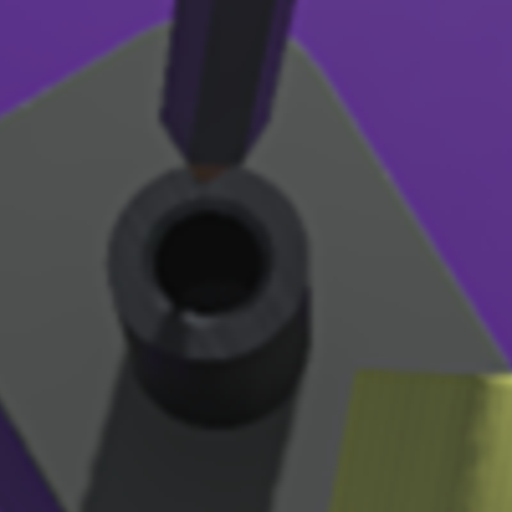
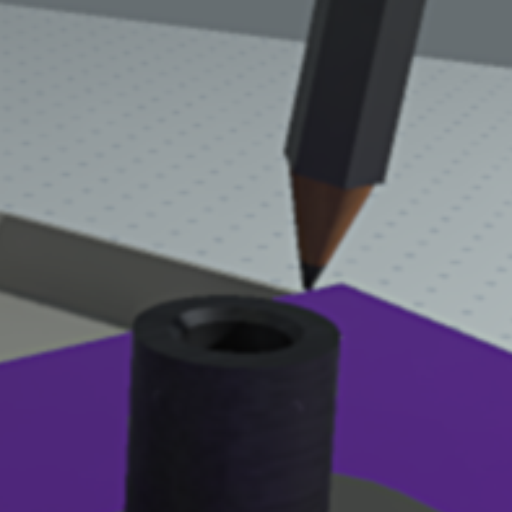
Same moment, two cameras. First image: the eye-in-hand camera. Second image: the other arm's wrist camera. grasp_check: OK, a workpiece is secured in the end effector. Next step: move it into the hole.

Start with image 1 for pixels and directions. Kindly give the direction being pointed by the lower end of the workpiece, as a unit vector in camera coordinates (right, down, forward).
[0.00, 0.25, 0.97]

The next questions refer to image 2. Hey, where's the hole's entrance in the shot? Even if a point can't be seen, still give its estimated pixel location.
(236, 329)

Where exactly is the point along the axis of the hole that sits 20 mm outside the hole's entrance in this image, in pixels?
(251, 76)

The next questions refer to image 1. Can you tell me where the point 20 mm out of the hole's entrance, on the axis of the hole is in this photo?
(194, 176)

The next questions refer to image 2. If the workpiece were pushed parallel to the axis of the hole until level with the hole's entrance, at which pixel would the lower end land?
(304, 328)

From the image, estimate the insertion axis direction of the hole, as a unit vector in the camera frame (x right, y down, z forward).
[-0.06, 0.98, 0.21]

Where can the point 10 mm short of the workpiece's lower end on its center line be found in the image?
(333, 169)

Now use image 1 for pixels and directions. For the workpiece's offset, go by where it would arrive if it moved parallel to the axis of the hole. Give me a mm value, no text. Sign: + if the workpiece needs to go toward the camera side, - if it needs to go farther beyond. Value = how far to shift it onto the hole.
5

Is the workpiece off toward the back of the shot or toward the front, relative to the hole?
Toward the back

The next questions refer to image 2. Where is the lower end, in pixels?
(307, 288)

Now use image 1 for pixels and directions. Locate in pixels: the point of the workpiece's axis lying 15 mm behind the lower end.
(219, 90)

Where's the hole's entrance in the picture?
(207, 260)

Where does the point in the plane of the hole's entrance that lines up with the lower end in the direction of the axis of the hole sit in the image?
(205, 195)

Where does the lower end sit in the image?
(203, 181)

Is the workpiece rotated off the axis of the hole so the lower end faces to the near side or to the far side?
near side

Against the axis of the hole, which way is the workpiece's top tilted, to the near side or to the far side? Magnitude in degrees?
far side, 6 degrees

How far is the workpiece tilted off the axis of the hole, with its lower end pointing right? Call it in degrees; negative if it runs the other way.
-8

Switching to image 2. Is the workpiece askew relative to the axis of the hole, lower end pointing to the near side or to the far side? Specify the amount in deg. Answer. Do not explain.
far side, 6 degrees

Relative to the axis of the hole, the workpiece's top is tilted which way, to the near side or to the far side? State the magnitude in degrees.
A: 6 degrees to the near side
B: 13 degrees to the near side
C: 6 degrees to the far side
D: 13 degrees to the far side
A
